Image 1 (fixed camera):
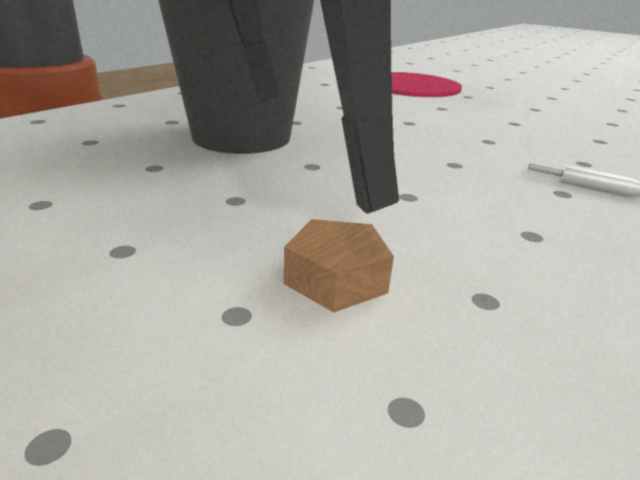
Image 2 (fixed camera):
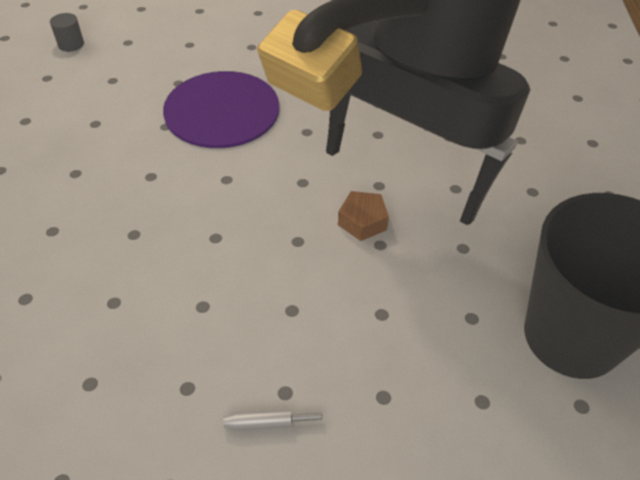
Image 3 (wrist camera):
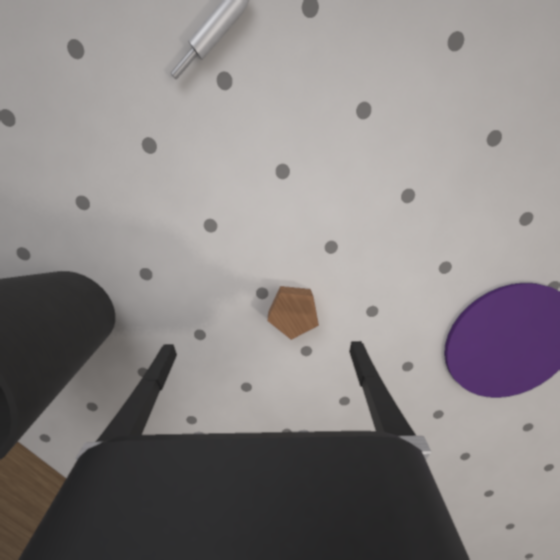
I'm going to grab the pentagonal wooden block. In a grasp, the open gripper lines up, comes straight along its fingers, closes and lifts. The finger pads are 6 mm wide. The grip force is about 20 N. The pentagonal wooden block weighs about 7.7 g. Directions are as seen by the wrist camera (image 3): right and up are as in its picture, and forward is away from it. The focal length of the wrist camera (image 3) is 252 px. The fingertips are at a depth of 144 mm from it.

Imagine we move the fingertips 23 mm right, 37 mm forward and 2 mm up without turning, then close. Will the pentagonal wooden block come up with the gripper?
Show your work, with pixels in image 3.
Open fingertips: (229, 331) and (367, 329)
Their height above the table: 9 mm
Way in: clear.
The fingers overlap it by 7 mm from their tips.
They meet a corner or a slope.
That's too steep for friction to hold.
Answer: No
